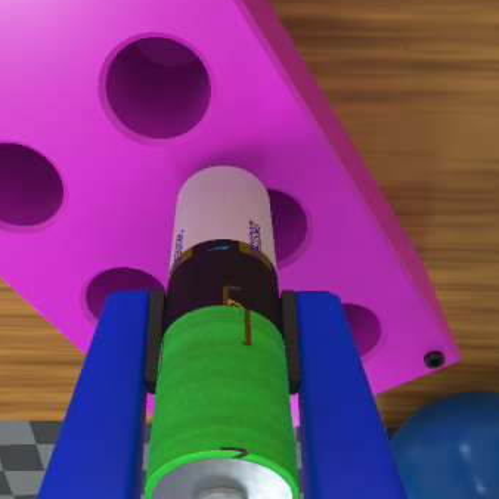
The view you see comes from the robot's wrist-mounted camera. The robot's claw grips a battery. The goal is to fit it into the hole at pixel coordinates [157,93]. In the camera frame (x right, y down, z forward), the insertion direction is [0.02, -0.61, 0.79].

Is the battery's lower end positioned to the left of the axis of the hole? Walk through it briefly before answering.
Leading end at (223, 206), hole at (157, 93)
Gap along the axis ≈ 4.2 mm
Pushed straight in, it lands at (223, 195)
Its miss has a component of 73.9 px to the right
Scale that way ≈ 5.22 px/mm
Offset = 73.9 / 5.22 = 14.2 mm
Answer: No
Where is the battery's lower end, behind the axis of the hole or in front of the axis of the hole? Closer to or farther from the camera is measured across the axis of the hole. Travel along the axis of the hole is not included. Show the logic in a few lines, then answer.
Leading end at (223, 206), hole at (157, 93)
Gap along the axis ≈ 4.2 mm
Pushed straight in, it lands at (223, 195)
Its miss has a component of 94.9 px away from the viewer
Scale that way ≈ 4.75 px/mm
Offset = 94.9 / 4.75 = 20.0 mm
Answer: Behind
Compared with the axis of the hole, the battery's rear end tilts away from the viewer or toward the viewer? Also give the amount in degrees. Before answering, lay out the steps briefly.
If it were straight, the battery would be seen about 32° from end-on
It's seen about 32° from end-on
Its rear end leans 32 - 32 = 0°
Answer: 0°
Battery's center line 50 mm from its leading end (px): (222, 402)
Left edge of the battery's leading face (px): (176, 201)
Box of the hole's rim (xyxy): [104, 39, 210, 141]
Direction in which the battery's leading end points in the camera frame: [0.02, -0.62, 0.79]
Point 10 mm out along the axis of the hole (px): (152, 115)
